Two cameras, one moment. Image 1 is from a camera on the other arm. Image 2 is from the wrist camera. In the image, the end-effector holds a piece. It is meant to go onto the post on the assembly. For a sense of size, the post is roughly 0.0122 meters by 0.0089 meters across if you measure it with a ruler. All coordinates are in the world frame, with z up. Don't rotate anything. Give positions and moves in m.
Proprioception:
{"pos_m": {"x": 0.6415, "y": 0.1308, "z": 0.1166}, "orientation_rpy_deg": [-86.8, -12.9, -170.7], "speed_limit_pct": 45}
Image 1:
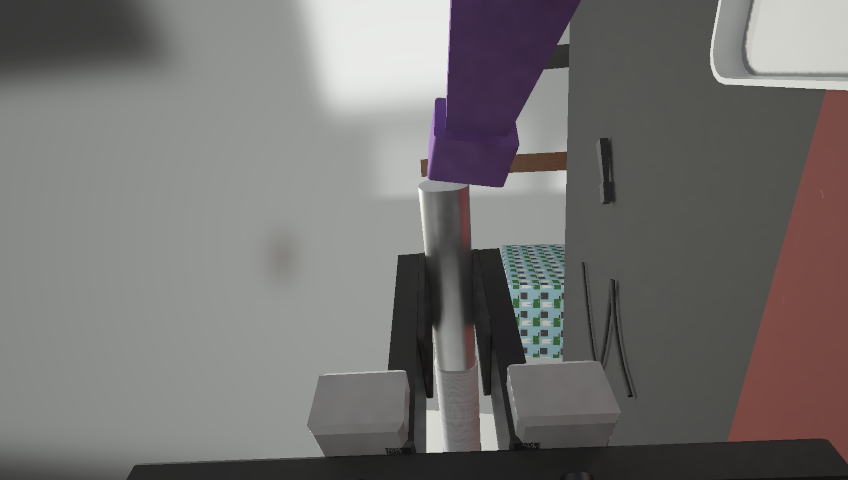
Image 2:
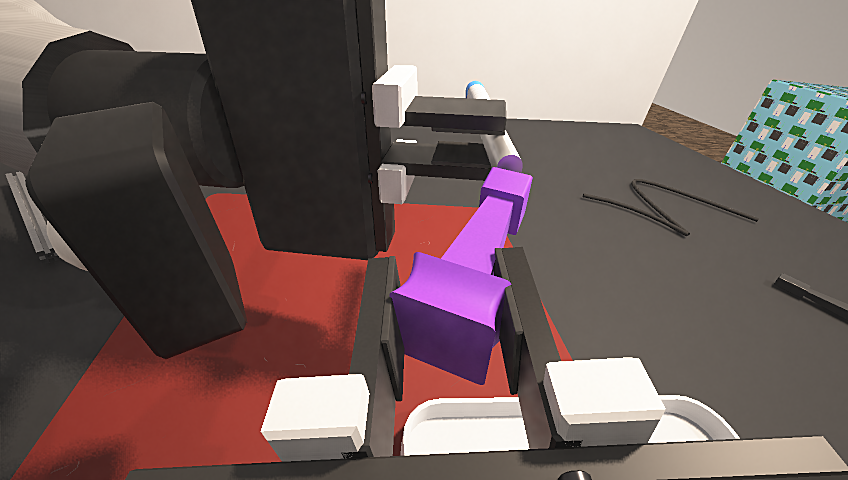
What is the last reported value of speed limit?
45%
